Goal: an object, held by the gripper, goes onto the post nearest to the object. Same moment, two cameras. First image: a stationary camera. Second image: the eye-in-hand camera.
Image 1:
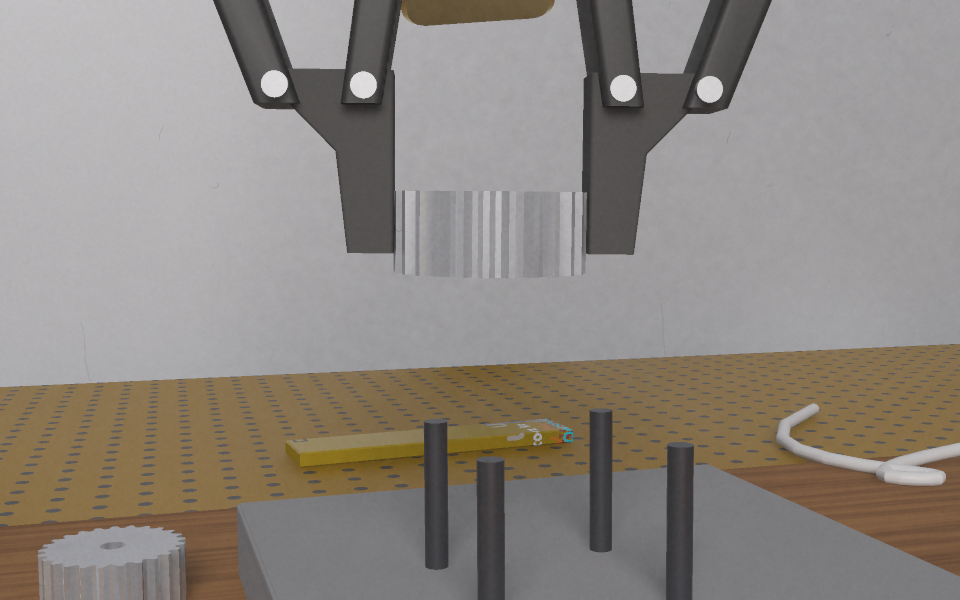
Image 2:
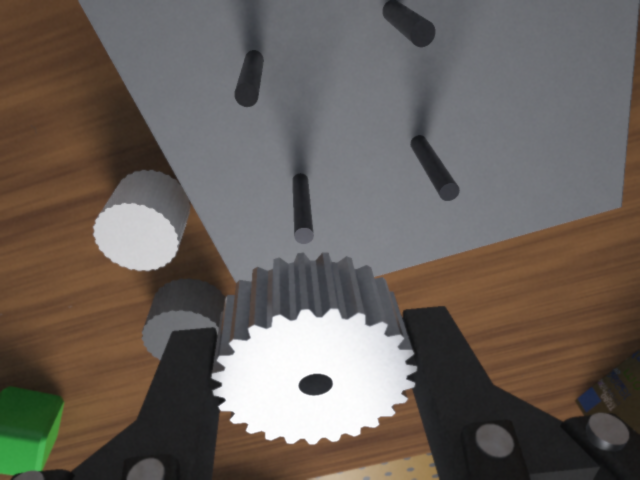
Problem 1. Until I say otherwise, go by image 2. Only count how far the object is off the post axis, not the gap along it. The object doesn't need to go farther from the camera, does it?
Yes, it does.
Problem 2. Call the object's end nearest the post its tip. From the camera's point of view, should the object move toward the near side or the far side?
Toward the far side.
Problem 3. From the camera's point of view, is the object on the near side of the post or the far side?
The near side.
